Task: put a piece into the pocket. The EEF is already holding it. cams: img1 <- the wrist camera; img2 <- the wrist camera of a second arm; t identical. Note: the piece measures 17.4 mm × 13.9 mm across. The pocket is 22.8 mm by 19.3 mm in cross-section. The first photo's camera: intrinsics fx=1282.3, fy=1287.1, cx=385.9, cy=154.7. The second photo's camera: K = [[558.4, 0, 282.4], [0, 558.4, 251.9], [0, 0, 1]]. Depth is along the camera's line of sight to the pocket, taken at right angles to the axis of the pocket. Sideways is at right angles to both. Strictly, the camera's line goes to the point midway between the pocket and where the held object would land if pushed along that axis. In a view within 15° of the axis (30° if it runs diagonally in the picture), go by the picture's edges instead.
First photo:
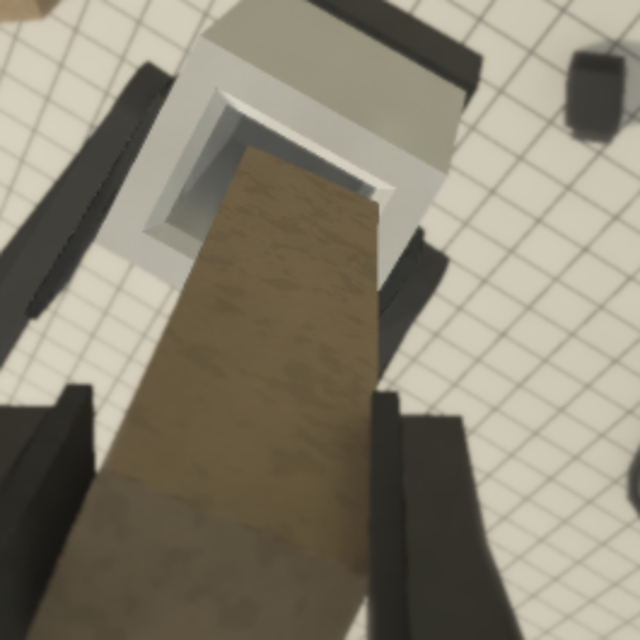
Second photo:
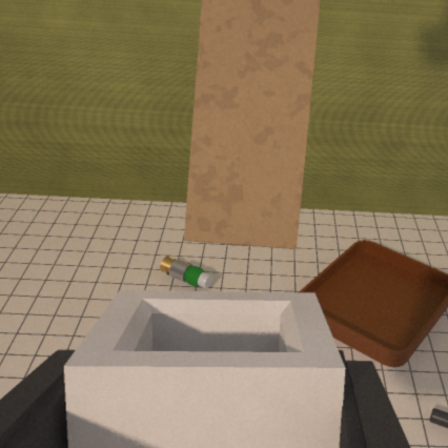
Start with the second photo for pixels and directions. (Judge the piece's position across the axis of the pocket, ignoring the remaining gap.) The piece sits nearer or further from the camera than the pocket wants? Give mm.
Further, 5.3 mm.
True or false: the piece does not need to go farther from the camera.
True
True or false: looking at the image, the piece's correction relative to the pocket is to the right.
False
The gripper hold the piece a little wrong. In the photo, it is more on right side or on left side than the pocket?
Right side
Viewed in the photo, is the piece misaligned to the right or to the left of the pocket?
Right
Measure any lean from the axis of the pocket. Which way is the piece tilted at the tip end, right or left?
Left
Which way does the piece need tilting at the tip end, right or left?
Right
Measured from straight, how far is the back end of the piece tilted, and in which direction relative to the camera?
7°, away from the camera
